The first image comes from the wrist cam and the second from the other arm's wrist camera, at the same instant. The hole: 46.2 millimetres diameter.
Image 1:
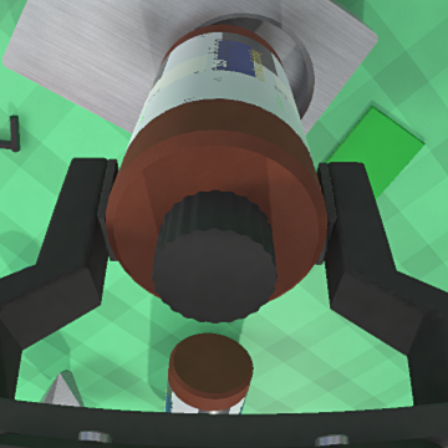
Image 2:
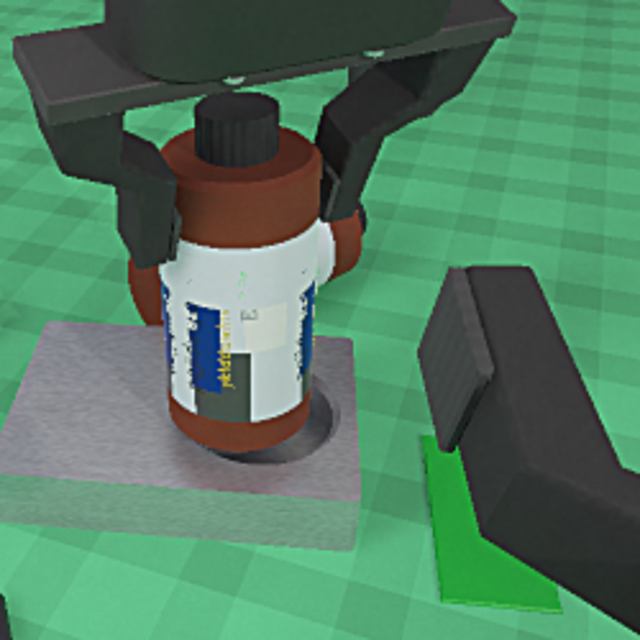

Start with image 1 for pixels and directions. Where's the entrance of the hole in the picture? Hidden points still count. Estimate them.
(241, 84)
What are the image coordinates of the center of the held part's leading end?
(221, 85)
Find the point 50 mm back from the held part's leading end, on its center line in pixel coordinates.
(219, 152)
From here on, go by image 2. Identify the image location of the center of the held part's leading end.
(238, 408)
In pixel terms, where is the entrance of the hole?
(258, 408)
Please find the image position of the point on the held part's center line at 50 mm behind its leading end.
(237, 269)
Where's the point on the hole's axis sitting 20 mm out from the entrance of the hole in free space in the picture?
(260, 357)
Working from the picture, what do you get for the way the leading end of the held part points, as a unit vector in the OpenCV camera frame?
[0.06, 0.84, 0.55]
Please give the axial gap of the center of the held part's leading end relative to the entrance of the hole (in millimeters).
2 mm
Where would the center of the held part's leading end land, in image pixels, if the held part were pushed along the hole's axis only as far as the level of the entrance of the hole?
(238, 414)
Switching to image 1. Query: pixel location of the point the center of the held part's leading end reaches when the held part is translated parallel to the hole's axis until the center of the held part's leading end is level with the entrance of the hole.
(221, 83)
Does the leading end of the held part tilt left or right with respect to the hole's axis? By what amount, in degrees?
right, 0.5°
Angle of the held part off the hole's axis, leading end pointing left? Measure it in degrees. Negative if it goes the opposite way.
-0.5
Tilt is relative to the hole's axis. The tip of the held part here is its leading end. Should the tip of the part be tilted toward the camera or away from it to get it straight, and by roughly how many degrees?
Toward the camera, 1.8°
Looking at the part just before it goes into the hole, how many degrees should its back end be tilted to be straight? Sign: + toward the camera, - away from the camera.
-1.8°
